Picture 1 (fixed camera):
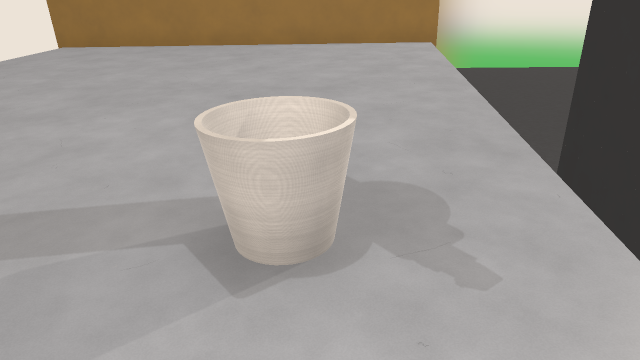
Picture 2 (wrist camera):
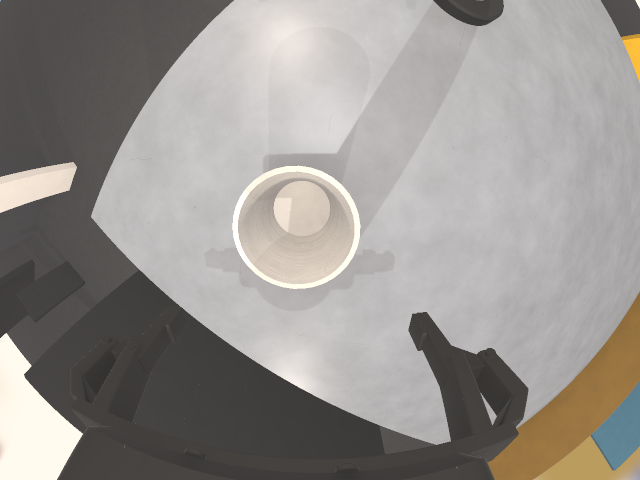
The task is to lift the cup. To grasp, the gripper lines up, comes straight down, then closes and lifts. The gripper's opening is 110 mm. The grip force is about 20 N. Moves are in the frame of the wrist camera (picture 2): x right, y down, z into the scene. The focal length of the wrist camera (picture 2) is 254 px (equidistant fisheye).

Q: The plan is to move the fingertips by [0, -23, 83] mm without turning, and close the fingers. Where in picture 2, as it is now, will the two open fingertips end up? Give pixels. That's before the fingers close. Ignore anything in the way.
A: [235, 258] and [374, 261]

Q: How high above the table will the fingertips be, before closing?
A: 40 mm

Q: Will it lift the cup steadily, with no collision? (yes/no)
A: no
